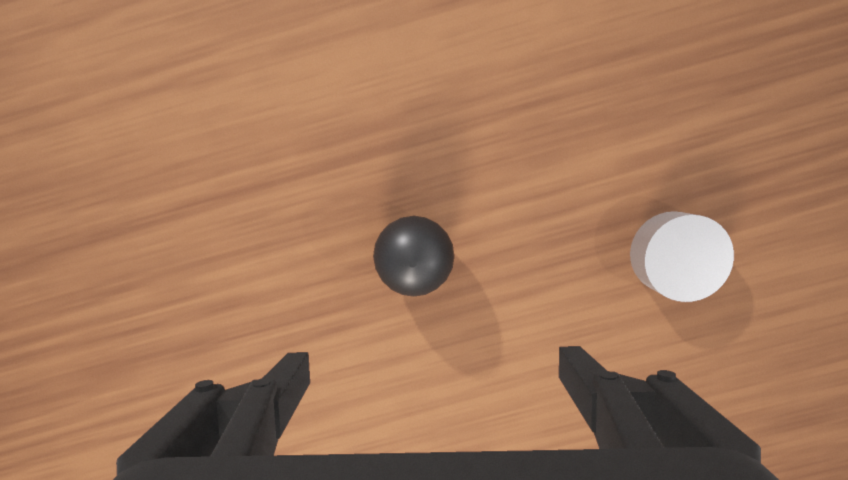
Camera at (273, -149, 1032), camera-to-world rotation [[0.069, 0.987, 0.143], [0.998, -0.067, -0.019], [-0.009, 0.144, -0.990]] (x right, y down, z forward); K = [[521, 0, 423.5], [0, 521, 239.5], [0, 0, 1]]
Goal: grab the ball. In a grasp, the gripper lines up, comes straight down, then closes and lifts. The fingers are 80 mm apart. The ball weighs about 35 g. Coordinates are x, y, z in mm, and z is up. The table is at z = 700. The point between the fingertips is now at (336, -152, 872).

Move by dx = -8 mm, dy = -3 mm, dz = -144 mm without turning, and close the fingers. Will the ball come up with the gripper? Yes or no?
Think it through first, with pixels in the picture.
Open fingertips: (357, 262) and (492, 259)
Their height above the table: 28 mm
Way in: clear.
The fingers overlap it by 20 mm from their tips.
Width at the pads: 47 mm
Once gripped, the pads press on it about 10° from head-on.
Weight: about 35 g
Center of mass: (413, 255), 2 mm horizontally from the middle of where it's gripped
The pads can hold that.
Answer: Yes

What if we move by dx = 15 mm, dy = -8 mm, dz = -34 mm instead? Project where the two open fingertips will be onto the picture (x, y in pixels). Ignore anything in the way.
(313, 372) and (518, 367)

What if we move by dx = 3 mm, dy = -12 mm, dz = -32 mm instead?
(298, 343) and (506, 339)
